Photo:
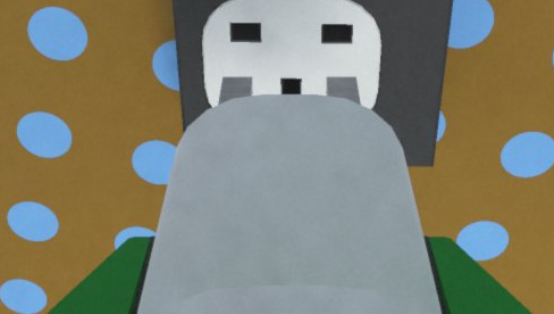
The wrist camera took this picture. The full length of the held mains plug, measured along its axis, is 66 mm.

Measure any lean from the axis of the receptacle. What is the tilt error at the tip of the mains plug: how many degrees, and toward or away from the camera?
2° toward the camera
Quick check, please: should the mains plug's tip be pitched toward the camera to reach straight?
No
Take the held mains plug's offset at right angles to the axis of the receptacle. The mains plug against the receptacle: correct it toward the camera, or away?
toward the camera
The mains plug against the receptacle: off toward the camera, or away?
away
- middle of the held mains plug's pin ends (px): (289, 119)
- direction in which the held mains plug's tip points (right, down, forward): [0.00, -0.49, 0.87]
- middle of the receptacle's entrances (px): (291, 67)
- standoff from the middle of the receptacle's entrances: 20.2 mm
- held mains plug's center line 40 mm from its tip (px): (289, 260)
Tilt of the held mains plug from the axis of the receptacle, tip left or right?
left
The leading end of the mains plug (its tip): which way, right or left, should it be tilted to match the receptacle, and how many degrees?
Right, 2°
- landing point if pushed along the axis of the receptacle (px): (292, 74)
